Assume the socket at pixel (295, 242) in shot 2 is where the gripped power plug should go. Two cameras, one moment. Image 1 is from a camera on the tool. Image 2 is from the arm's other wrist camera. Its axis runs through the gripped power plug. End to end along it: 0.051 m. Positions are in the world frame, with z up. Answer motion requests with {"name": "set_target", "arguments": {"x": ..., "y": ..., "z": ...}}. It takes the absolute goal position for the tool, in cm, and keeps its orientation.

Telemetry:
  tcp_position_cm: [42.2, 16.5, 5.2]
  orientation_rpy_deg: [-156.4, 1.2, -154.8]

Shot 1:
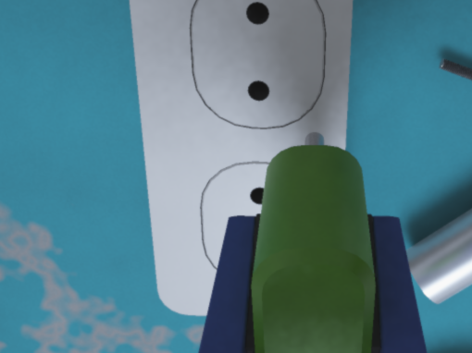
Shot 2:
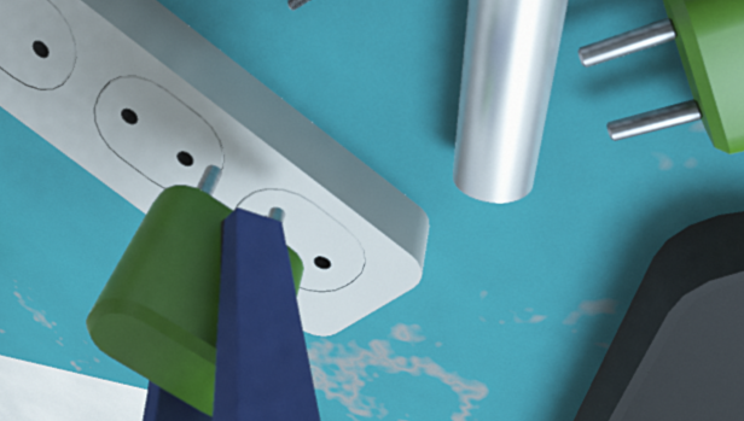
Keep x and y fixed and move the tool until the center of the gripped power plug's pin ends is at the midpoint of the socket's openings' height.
{"name": "set_target", "arguments": {"x": 42.2, "y": 16.5, "z": 4.1}}

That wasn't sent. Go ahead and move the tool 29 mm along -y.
{"name": "set_target", "arguments": {"x": 42.2, "y": 13.6, "z": 5.2}}
